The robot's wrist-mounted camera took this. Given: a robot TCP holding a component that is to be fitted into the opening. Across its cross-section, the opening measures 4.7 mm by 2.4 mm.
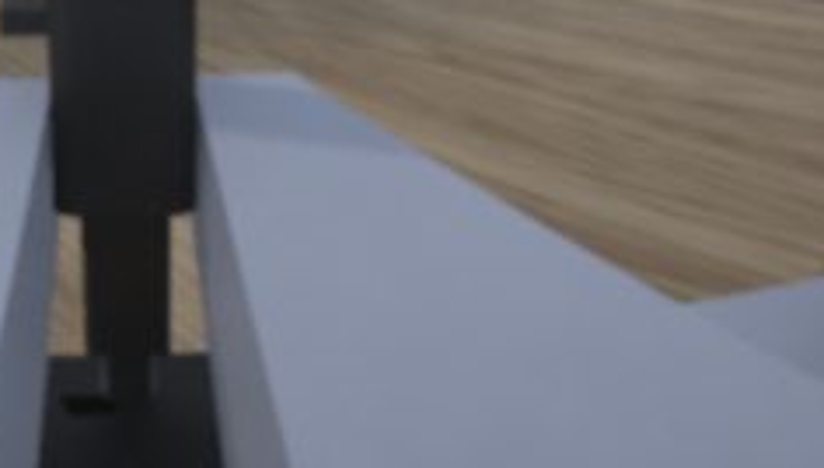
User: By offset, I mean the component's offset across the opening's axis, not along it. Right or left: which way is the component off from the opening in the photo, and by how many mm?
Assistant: Right, 3 mm
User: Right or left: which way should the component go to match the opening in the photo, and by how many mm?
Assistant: Left, 3 mm
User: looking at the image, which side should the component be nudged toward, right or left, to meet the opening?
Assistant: left
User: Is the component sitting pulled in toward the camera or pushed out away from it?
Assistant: Pushed out away from the camera, 1 mm.
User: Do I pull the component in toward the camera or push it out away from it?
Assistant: Pull it in toward the camera, 1 mm.
